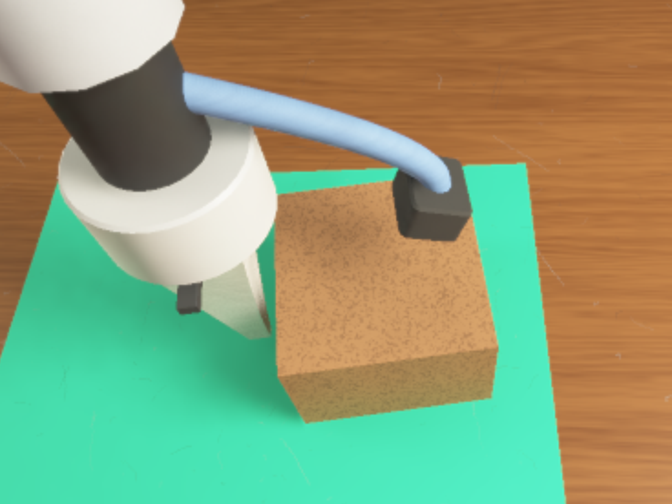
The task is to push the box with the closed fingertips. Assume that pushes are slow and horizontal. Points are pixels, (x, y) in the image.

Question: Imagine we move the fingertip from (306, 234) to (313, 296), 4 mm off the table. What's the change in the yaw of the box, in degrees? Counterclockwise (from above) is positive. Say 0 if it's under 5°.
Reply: 20
